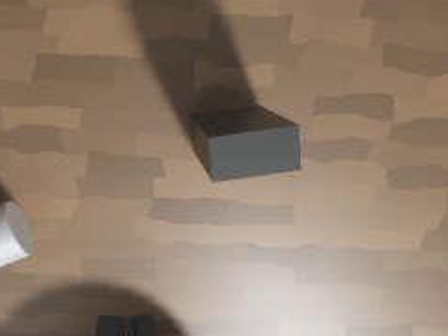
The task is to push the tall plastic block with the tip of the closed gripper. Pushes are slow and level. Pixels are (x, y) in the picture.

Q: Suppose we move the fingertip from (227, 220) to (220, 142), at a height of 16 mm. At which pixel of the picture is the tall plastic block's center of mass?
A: (238, 139)

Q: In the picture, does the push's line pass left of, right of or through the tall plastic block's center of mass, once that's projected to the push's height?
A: Left of it

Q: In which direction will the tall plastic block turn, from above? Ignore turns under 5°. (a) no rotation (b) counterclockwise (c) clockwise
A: c
